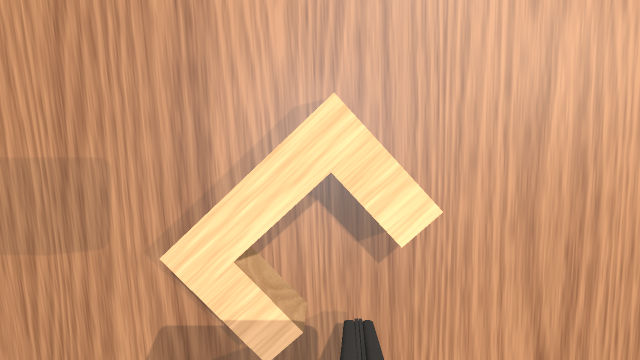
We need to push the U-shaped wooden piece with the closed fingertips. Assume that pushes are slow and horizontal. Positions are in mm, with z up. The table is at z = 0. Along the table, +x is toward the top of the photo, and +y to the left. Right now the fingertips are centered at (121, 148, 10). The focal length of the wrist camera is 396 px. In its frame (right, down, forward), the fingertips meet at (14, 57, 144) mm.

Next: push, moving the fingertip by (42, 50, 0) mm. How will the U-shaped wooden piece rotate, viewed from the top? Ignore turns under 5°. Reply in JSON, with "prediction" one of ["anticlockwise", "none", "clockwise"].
{"prediction": "clockwise"}

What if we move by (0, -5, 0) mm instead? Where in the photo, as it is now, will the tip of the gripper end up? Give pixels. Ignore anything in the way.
(370, 337)

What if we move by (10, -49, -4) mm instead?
(492, 309)
